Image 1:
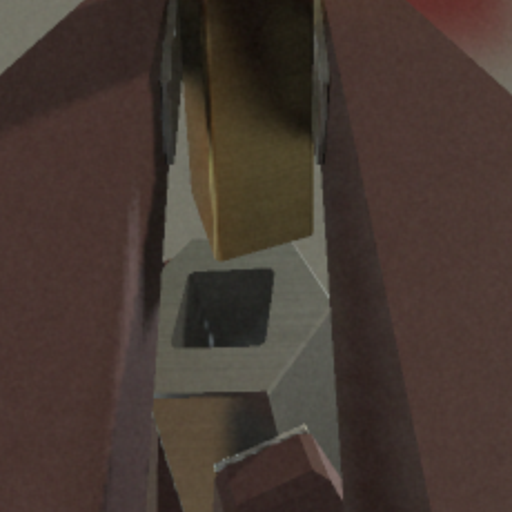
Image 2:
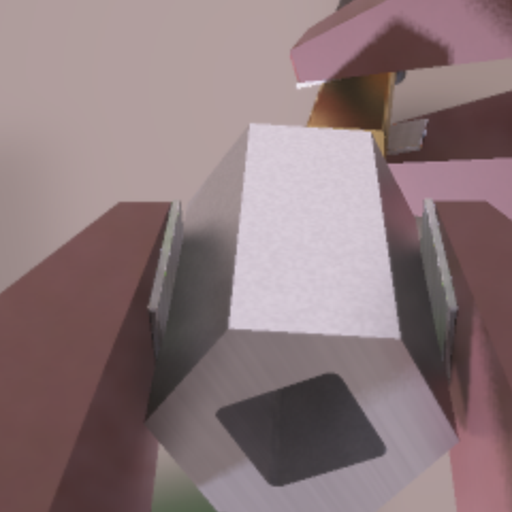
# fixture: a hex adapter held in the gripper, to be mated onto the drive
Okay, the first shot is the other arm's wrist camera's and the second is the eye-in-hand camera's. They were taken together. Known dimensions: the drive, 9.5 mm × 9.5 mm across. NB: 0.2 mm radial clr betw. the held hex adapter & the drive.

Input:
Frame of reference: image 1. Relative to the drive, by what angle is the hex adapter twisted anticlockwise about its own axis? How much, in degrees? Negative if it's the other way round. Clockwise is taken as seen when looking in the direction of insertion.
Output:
25
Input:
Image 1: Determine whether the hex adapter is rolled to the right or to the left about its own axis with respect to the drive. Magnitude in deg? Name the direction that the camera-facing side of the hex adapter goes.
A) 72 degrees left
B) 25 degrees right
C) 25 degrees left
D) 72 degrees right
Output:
C
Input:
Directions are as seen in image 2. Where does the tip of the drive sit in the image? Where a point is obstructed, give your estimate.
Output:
(343, 163)
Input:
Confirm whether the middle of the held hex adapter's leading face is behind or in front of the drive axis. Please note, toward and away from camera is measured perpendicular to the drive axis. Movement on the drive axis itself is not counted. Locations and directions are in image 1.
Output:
behind
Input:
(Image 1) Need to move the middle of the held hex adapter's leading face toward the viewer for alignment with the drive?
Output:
yes
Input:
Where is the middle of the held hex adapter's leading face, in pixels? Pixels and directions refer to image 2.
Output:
(301, 209)
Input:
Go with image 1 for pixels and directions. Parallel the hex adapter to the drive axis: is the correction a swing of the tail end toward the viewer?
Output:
no
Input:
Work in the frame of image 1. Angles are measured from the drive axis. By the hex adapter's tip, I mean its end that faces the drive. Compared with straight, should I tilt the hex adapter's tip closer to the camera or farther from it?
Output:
Closer to the camera.
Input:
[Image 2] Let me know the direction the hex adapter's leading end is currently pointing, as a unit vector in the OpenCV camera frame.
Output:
[0.00, -0.48, 0.88]
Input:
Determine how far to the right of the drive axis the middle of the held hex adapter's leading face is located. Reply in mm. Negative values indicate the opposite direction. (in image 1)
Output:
-3.1
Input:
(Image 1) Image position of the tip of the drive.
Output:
(250, 210)
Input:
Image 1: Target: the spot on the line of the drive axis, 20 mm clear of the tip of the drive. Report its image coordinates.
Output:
(256, 351)
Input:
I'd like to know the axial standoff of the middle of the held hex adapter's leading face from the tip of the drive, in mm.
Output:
15.5
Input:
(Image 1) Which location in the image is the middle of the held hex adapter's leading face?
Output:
(224, 306)
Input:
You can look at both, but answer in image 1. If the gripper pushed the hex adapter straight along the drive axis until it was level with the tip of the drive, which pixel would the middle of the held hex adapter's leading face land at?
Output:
(217, 195)
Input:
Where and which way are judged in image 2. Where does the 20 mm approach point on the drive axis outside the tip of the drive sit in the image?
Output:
(322, 256)
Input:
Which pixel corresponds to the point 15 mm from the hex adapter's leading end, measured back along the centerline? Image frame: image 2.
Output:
(302, 316)
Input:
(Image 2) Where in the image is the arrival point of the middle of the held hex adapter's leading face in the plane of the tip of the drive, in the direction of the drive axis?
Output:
(321, 143)
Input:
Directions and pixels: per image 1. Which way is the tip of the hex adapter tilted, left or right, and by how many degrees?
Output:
Left, 9 degrees
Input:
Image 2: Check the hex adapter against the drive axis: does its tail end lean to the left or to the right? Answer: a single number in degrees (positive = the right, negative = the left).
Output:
10
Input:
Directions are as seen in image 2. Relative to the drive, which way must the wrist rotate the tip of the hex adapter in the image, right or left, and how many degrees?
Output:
Right, 10 degrees
